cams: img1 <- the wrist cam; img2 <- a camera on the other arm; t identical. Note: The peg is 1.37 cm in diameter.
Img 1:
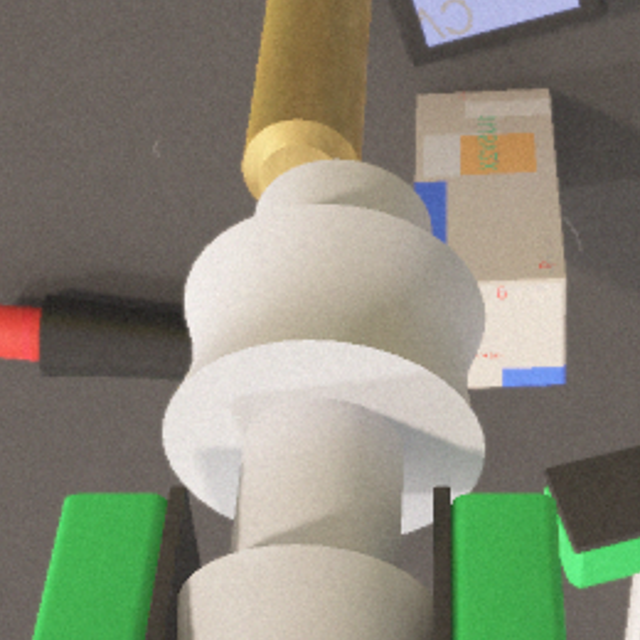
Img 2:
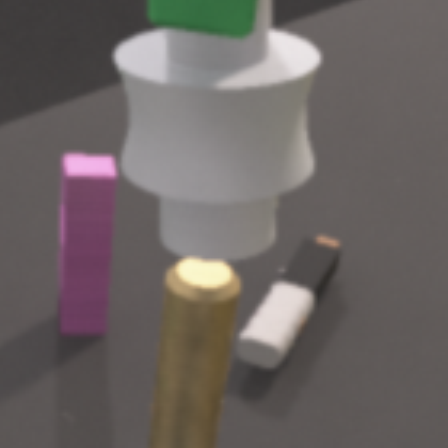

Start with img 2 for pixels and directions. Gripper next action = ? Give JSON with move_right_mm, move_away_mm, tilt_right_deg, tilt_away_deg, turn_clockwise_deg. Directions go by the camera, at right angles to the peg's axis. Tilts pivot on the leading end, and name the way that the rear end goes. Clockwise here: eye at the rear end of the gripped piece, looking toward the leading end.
{"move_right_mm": -1.5, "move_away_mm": 5.5, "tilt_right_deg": 7, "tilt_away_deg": -1, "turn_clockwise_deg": 0}
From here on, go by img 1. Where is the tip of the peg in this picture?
(300, 181)
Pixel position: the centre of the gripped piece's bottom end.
(343, 226)
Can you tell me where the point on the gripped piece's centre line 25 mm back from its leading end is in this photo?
(328, 400)
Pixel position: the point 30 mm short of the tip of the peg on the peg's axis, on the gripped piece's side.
(282, 352)
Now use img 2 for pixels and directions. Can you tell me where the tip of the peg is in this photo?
(204, 271)
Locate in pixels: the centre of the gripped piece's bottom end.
(217, 235)
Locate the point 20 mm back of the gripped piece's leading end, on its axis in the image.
(217, 124)
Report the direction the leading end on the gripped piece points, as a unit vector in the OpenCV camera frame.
[-0.02, 0.85, 0.52]
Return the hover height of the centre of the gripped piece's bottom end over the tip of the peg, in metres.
0.0108
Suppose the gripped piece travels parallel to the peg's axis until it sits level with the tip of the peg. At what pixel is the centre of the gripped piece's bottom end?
(210, 288)
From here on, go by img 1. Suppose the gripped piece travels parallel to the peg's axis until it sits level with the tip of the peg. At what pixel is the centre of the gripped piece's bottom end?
(347, 170)
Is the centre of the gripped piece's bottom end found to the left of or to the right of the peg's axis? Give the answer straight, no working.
Right
